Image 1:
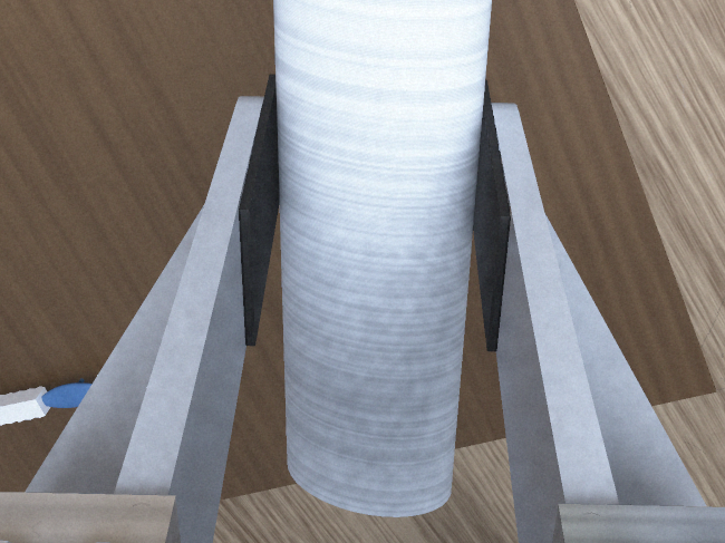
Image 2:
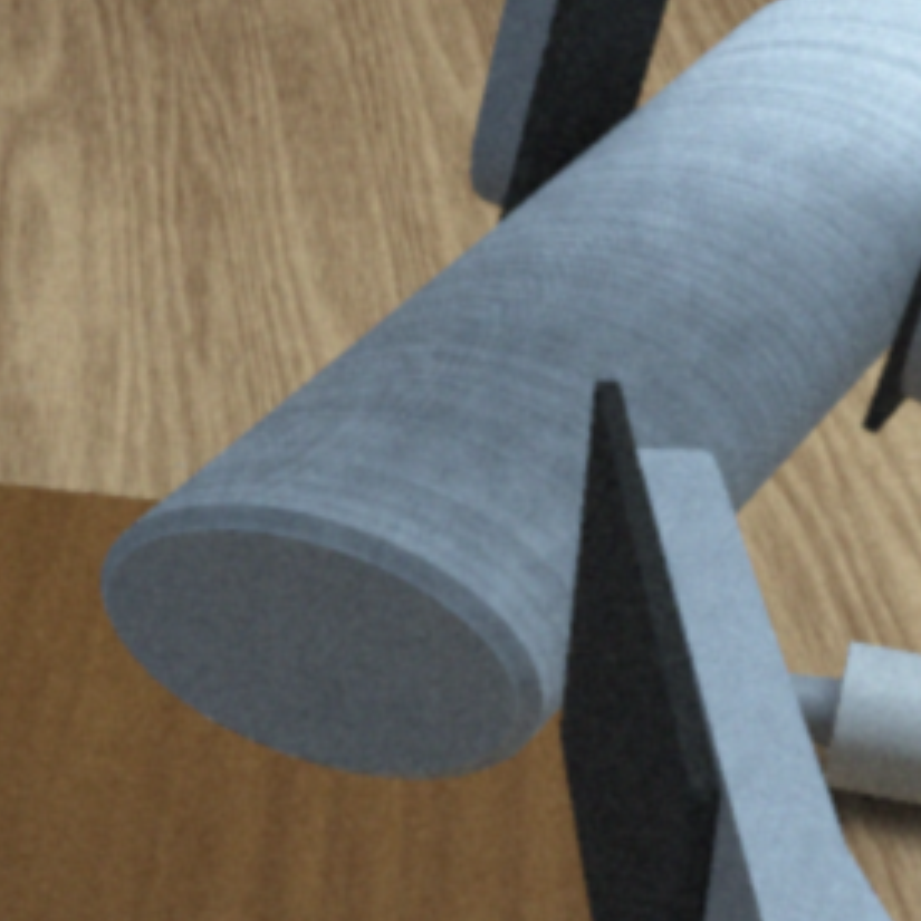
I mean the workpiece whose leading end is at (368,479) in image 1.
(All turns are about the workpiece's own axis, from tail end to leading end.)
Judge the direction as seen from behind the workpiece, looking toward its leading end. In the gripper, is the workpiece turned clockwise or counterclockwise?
clockwise
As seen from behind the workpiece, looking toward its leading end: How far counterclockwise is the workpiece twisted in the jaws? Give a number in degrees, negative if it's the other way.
-16
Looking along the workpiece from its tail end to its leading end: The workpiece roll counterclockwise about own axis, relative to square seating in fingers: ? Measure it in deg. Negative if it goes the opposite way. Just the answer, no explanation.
-16
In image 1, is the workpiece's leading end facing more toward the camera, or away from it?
away
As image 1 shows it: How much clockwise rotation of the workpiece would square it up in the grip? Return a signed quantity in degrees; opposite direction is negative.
-16
